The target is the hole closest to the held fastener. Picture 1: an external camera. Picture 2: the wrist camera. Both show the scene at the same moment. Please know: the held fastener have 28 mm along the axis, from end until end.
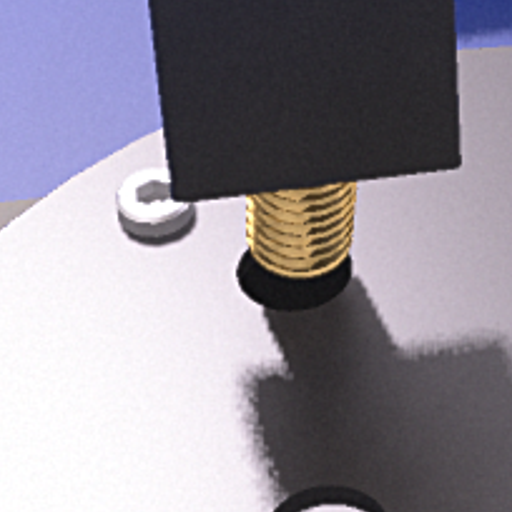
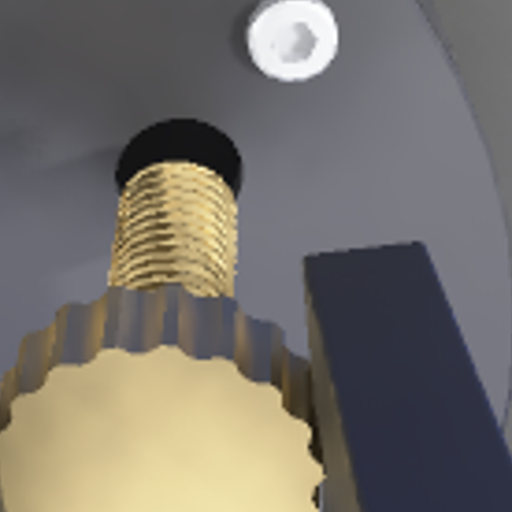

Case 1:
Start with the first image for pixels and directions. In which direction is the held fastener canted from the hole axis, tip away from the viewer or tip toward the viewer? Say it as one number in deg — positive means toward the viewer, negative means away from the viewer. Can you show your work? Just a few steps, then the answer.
If it were straight, the held fastener would be seen about 46° from end-on
It's seen about 39° from end-on
Its rear end leans 46 - 39 = 7° toward the viewer, so its tip points away from the viewer
=> -7
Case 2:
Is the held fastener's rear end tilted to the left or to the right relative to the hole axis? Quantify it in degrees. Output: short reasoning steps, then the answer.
Tip at [299, 238]
10 mm back along its center line: [304, 149]
If it were straight, that would be at [289, 137]
The difference has a component of 12.9 px to the right
At about 14.15 px/mm, that's 12.9 / 14.15 = 0.9 mm
Its rear end leans asin(0.9 / 10) = 5° that way, so its tip points to the left
=> right, 5°
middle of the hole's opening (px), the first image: [294, 269]
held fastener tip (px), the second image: [177, 208]
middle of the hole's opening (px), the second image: [179, 175]
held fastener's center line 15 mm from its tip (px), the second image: [166, 345]
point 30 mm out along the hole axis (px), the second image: [218, 420]
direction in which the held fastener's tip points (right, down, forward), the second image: [0.04, -0.55, 0.83]
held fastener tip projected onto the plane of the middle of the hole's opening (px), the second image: [173, 183]
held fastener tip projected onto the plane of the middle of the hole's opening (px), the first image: [302, 272]
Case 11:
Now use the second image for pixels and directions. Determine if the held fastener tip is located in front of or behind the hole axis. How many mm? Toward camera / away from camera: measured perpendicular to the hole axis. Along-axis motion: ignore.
behind, 0.5 mm
